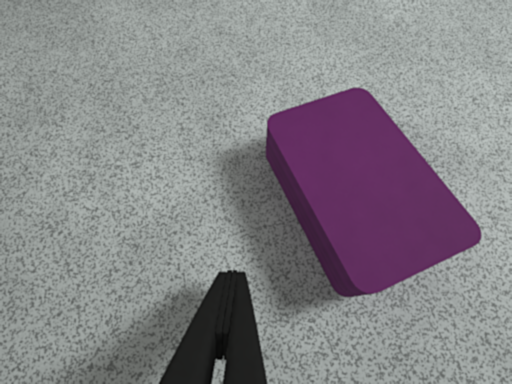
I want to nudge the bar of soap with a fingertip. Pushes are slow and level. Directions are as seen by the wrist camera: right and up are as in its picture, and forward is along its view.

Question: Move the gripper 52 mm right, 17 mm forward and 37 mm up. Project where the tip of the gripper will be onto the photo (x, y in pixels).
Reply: (341, 192)

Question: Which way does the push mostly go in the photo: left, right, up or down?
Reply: right

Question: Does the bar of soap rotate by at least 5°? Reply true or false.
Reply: false

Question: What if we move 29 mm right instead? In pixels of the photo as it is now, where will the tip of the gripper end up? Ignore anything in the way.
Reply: (300, 280)
